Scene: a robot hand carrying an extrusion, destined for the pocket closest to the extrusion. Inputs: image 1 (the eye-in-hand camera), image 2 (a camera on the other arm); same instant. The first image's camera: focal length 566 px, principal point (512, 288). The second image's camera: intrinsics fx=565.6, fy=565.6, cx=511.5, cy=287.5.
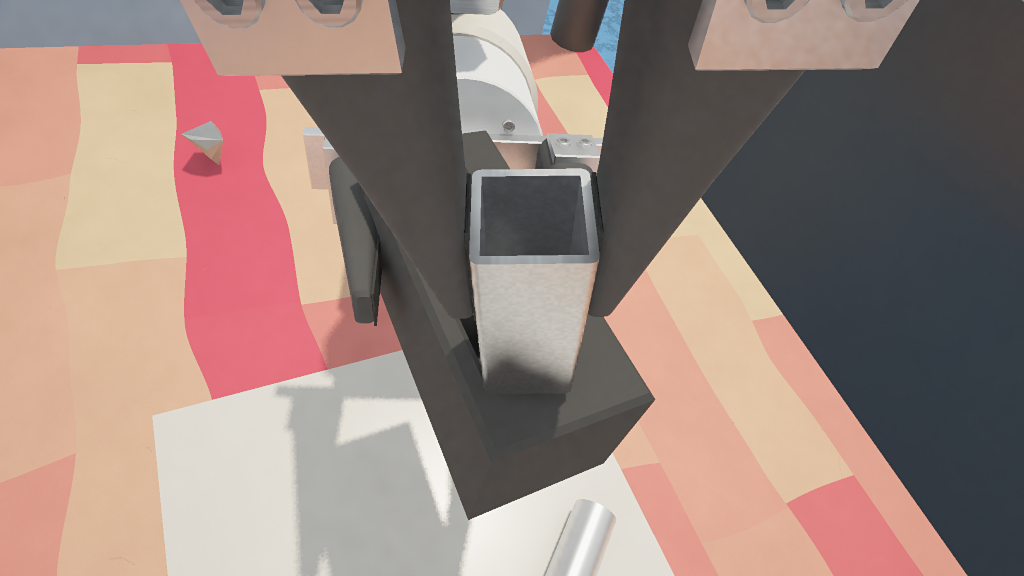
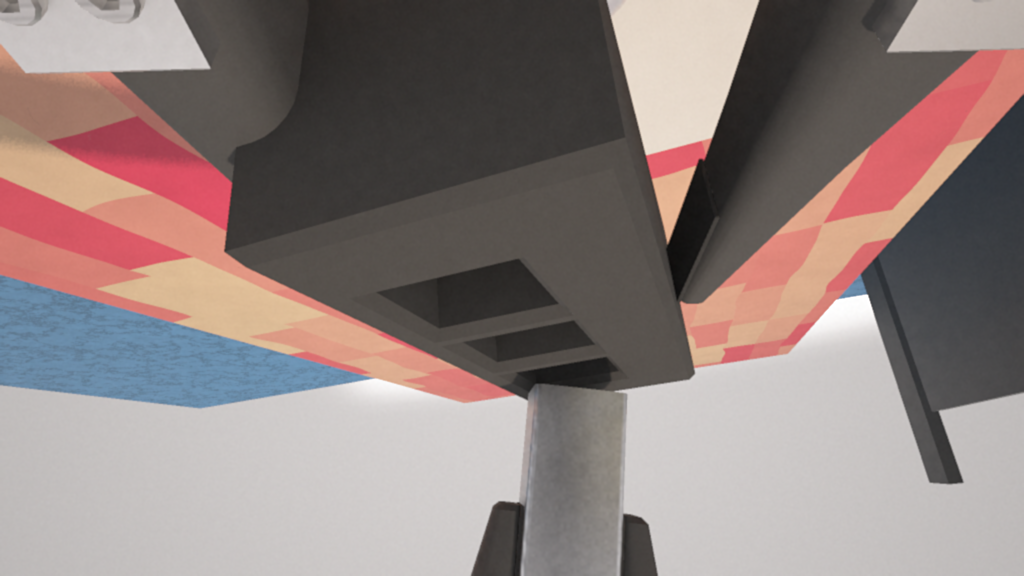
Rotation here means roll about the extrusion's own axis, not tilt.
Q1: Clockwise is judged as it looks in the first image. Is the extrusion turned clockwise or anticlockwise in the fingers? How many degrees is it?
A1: 0 deg
